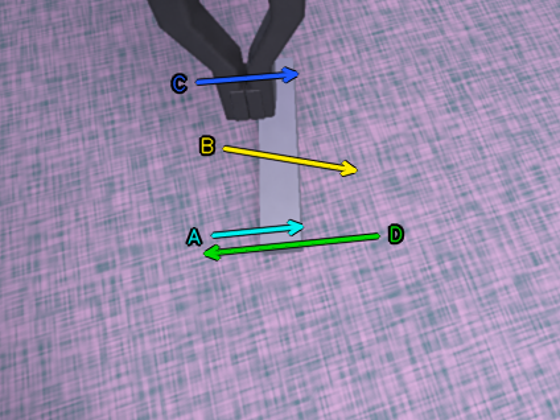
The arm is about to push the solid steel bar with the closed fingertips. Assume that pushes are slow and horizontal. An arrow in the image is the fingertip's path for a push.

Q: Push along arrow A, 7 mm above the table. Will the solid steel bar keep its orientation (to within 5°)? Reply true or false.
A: false
